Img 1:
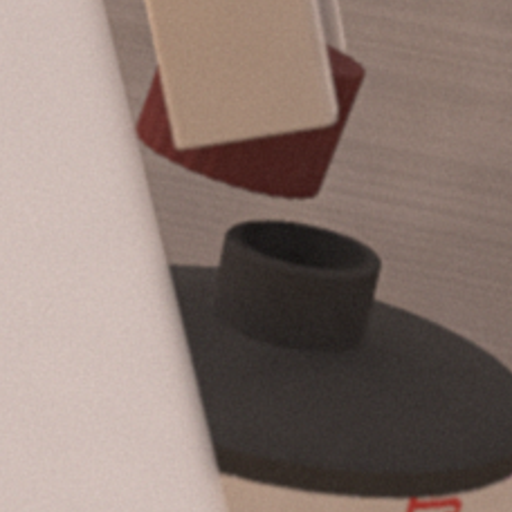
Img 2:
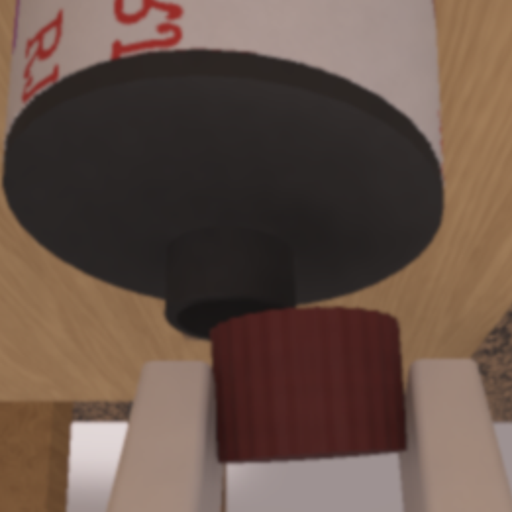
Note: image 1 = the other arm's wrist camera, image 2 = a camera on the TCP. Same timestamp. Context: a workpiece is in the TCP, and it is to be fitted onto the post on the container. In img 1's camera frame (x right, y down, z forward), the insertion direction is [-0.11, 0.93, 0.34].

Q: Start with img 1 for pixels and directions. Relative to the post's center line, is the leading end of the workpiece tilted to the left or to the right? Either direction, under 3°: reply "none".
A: left

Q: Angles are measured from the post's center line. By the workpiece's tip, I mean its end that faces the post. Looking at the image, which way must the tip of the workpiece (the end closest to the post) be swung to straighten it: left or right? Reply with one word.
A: right

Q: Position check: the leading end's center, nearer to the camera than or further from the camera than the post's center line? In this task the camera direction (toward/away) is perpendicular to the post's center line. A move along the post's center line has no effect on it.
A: further

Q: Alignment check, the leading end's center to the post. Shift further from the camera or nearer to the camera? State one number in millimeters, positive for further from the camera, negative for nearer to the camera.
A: -10

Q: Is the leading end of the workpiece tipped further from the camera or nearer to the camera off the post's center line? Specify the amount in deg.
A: 3° nearer

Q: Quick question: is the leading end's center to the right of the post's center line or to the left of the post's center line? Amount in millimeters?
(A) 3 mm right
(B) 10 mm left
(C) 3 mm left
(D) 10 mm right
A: B

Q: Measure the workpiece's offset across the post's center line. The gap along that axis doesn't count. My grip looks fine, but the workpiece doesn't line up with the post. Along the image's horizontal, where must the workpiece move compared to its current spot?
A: To the right of it.

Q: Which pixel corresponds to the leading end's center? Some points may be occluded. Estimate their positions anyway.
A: [226, 160]

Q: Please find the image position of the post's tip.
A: [303, 246]

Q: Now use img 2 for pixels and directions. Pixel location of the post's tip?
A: [231, 321]

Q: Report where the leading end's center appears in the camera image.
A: [305, 329]

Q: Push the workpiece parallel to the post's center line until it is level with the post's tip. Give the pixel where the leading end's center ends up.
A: [304, 289]

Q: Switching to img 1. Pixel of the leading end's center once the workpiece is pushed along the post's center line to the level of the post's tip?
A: [217, 202]
